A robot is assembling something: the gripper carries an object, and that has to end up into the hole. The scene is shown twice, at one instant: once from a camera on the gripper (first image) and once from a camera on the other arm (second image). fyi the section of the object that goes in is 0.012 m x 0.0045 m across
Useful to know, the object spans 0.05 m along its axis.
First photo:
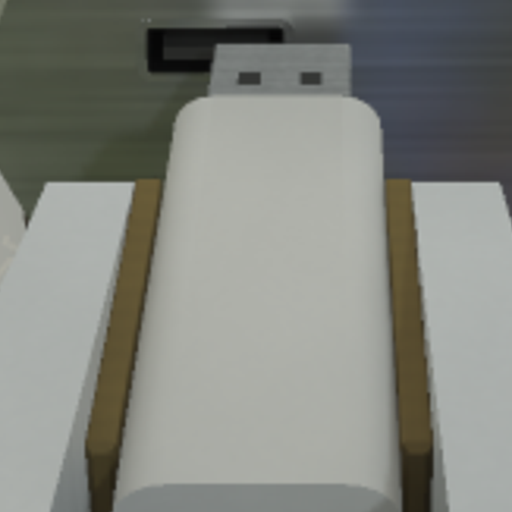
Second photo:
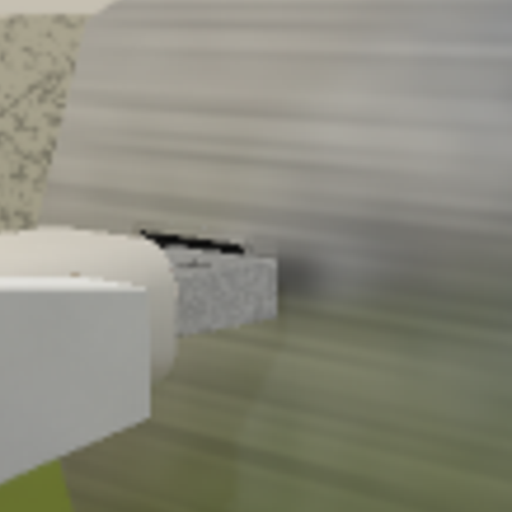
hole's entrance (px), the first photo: (215, 50)
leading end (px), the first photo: (282, 63)
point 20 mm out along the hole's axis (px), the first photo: (207, 193)
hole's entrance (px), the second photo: (190, 266)
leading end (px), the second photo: (226, 280)
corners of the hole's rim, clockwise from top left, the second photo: (138, 230), (244, 244), (244, 305), (139, 287)
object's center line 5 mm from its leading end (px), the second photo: (178, 289)
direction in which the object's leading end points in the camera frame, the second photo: [0.71, -0.09, 0.70]
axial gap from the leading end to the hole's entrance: 1.9 mm
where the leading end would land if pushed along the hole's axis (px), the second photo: (243, 277)
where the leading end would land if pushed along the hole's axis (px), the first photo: (282, 51)

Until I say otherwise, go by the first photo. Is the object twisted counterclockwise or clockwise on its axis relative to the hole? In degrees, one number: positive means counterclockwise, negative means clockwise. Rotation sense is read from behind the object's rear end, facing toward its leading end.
+1

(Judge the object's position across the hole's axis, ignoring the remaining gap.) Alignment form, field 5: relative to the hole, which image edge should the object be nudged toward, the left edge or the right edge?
Left edge

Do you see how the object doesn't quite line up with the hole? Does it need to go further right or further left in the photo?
It needs to go further left.

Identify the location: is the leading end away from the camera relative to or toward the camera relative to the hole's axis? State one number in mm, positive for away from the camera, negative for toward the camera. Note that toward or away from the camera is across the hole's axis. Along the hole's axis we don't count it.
+0.1

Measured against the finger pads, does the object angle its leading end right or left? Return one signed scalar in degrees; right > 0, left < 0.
0

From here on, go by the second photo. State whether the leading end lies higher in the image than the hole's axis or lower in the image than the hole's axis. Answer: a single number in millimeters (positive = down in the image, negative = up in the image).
+1.7

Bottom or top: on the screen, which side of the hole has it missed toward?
bottom
